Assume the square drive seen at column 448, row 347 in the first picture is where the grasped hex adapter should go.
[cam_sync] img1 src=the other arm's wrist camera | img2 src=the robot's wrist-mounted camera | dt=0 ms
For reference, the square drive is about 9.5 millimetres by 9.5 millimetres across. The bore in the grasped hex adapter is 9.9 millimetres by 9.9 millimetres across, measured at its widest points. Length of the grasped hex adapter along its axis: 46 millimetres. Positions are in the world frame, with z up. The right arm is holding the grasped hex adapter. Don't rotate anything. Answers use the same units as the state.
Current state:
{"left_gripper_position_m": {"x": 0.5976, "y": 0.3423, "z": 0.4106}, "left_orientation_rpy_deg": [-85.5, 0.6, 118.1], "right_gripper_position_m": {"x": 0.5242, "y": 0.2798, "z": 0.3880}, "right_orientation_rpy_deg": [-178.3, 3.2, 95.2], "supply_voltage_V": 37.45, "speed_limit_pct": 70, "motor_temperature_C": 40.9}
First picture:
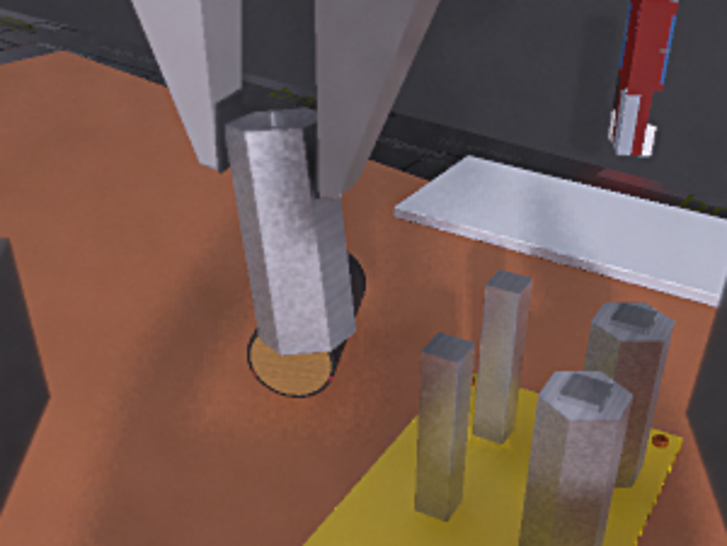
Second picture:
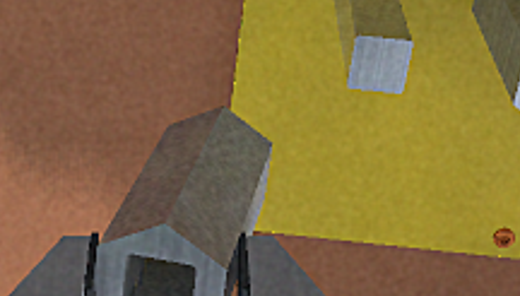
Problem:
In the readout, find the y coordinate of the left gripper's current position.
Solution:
0.3423 m
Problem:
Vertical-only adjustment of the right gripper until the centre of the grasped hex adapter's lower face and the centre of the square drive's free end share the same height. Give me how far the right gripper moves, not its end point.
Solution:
{"x": 0.0000, "y": 0.0000, "z": -0.0049}
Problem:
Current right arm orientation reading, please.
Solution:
[-178.3, 3.2, 95.2]
